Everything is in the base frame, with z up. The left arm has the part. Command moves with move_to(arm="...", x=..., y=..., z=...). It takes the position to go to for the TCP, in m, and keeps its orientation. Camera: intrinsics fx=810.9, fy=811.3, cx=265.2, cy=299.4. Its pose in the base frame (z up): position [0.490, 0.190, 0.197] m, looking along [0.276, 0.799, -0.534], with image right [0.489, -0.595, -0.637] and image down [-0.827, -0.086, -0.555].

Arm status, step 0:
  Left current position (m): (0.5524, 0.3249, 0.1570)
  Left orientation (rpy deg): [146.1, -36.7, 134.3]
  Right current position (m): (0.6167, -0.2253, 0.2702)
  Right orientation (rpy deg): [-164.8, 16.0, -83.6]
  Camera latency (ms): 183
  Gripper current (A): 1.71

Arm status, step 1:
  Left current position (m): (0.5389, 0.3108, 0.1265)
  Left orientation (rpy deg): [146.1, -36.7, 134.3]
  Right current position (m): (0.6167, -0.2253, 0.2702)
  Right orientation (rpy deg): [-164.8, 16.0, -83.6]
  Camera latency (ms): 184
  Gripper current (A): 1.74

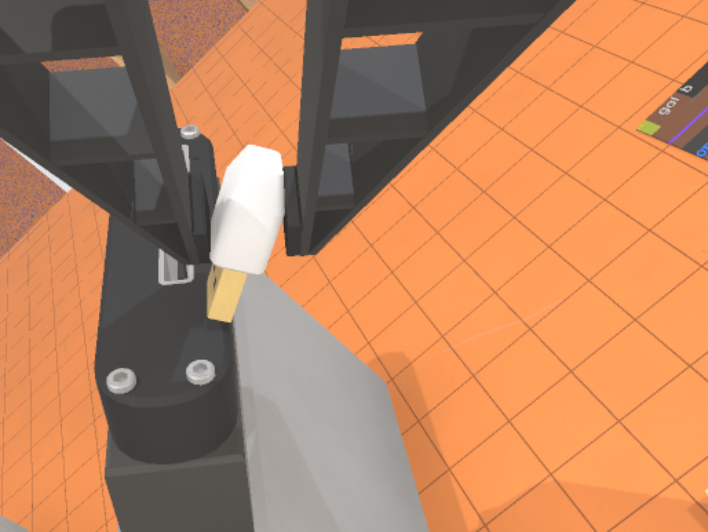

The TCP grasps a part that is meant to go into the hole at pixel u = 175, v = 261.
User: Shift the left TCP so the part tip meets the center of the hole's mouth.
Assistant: move_to(arm="left", x=0.5449, y=0.3287, z=0.1295)

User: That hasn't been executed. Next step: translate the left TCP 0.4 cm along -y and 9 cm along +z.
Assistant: move_to(arm="left", x=0.5389, y=0.3068, z=0.2165)
